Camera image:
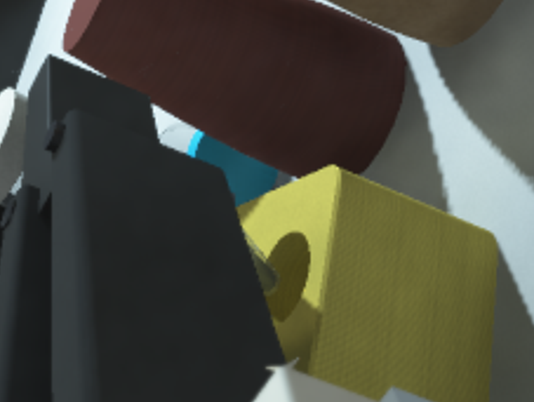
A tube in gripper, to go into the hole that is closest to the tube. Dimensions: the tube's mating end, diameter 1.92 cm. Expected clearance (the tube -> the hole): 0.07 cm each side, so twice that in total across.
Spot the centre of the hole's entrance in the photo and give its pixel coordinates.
[283, 277]

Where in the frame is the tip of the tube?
[273, 283]

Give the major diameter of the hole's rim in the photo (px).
98

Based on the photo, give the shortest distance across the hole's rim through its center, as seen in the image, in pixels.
45

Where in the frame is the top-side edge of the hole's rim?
[298, 231]

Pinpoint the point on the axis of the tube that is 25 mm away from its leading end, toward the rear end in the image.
[175, 235]

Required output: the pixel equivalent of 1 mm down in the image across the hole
4.8

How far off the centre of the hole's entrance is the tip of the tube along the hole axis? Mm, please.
1.9 mm

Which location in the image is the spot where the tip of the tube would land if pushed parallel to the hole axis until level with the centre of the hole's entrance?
[281, 286]

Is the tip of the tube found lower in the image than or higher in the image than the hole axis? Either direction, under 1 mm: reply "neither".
lower

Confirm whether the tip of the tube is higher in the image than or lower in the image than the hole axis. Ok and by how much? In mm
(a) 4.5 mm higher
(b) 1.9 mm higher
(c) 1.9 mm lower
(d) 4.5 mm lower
c

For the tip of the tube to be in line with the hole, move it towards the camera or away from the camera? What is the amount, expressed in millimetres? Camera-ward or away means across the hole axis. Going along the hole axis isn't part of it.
0.6 mm away

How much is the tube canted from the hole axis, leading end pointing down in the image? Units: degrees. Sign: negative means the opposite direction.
4

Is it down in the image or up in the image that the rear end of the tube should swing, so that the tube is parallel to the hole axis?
down

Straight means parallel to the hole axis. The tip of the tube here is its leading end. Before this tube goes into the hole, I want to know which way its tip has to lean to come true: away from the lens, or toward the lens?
Toward the lens
